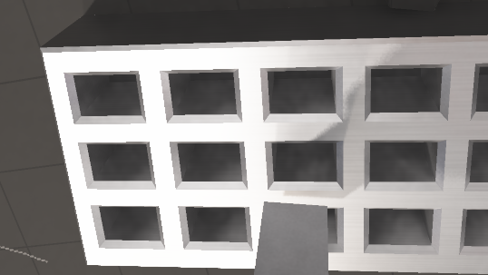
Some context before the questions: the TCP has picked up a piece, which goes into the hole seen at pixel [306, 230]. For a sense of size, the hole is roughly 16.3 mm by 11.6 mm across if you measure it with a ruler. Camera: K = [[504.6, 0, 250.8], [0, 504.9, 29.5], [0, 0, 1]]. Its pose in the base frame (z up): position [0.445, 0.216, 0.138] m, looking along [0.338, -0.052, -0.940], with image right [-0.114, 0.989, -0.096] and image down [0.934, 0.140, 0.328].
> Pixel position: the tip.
[295, 218]
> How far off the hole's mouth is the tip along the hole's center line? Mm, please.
9 mm
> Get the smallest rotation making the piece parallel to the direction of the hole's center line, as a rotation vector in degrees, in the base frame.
[-1, -6, 0]
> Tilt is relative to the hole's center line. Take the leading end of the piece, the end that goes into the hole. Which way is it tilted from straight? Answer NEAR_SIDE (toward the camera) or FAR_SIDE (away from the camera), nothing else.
NEAR_SIDE
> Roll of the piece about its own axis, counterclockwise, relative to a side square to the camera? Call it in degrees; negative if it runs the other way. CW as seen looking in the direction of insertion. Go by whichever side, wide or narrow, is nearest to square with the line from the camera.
2
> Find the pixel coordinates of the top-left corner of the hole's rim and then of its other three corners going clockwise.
[275, 211], [337, 212], [338, 248], [277, 247]
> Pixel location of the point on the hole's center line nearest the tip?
[307, 255]
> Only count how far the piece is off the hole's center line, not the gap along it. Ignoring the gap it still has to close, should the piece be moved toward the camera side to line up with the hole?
No
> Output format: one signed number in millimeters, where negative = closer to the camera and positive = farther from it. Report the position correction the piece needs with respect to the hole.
11
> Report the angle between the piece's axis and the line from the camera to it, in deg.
45°
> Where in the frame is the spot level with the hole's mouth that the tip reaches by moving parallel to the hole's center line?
[295, 195]
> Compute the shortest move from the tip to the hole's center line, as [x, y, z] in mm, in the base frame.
[10.4, 4.5, 0.0]
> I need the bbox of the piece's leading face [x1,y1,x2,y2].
[263, 200, 327, 237]
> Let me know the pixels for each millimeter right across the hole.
3.8
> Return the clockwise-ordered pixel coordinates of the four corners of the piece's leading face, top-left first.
[263, 200], [327, 204], [325, 237], [264, 232]
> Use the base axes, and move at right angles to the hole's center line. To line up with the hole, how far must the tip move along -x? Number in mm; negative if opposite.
-10
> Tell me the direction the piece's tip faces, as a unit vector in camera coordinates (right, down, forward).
[0.12, -0.42, 0.90]
